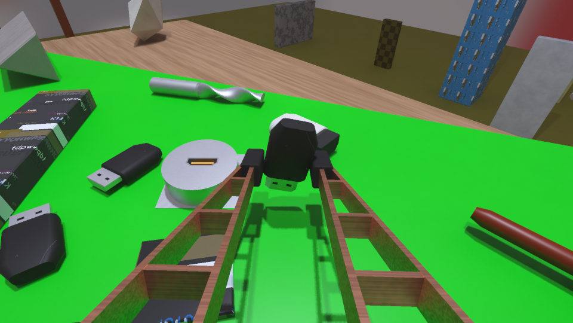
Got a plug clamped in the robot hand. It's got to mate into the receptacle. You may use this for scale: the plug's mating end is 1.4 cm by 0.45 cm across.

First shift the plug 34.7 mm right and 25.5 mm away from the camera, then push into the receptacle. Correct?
Not yet. That move goes the wrong way. Swing the plug's back end 10.1° left and 2.8° away from the camera, pivoting on its tip. Twist it 2.2° counterclockwise, as seen from its back end. Shift the plug 34.7 mm left and 25.5 mm away from the camera. Then slide it straight in.
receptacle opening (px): [202, 161]
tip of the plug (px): [280, 186]
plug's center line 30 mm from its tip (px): [295, 134]
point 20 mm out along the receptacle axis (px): [193, 128]
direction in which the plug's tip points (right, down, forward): [-0.20, 0.72, 0.67]
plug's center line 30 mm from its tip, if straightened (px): [280, 133]
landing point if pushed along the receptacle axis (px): [280, 188]
